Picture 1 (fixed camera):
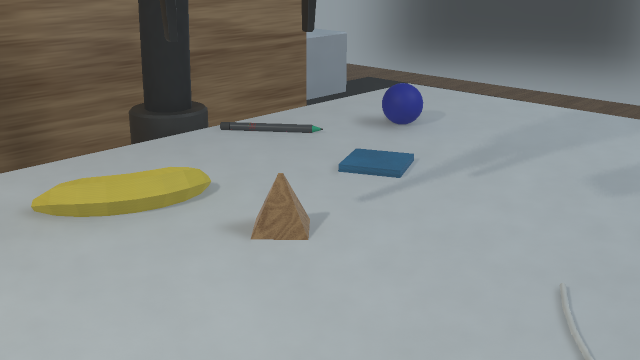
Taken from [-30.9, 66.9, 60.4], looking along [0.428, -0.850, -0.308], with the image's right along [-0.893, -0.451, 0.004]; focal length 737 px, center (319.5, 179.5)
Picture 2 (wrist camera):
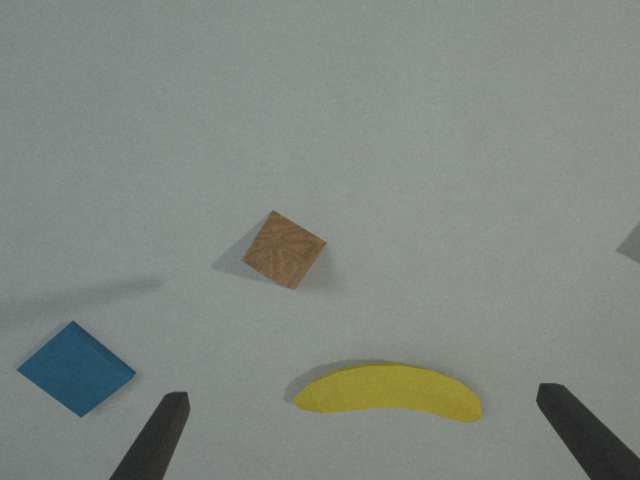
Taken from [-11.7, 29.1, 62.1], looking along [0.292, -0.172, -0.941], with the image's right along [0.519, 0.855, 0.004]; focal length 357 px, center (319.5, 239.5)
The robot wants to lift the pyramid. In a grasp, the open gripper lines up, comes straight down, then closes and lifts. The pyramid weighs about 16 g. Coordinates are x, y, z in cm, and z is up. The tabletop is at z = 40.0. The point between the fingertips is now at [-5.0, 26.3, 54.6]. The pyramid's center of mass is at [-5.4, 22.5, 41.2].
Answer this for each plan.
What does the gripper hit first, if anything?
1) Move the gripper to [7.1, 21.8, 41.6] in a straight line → The banana
